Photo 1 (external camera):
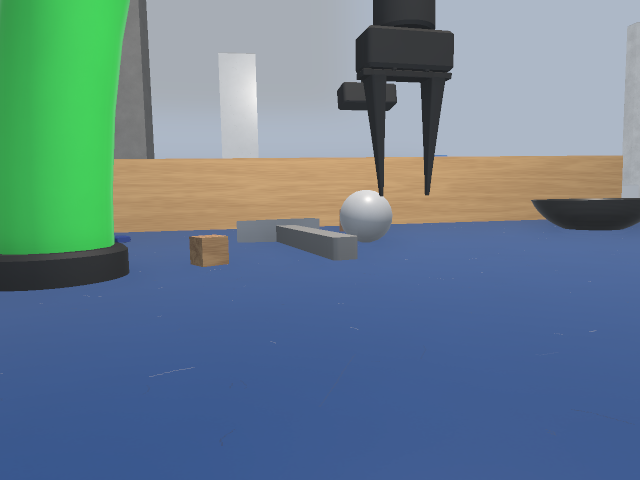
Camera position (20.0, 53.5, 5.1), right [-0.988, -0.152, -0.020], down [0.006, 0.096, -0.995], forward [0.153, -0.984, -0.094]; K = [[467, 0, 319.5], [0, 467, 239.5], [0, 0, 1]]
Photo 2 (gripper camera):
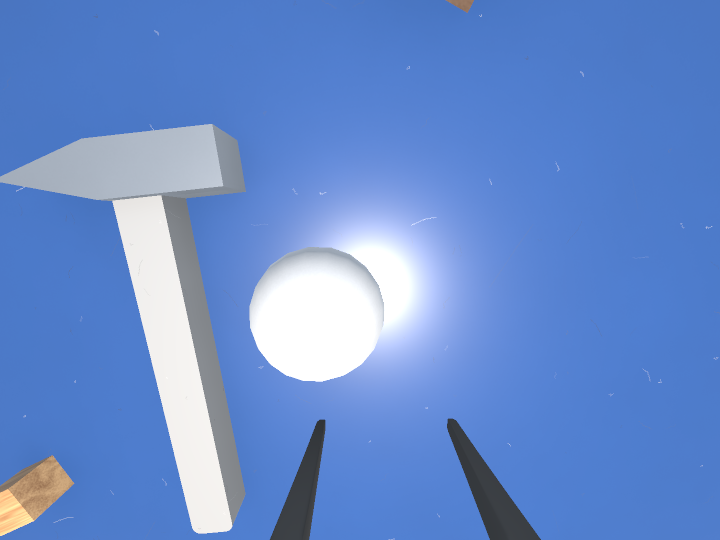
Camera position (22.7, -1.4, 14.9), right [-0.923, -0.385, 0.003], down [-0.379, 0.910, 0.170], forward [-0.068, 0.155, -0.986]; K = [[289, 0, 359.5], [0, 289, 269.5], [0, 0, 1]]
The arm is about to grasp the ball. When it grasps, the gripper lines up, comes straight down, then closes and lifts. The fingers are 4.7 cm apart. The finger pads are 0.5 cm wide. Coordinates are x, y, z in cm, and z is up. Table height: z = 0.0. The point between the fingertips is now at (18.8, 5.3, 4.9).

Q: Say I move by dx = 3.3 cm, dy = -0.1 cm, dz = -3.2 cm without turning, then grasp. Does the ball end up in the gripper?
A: No.
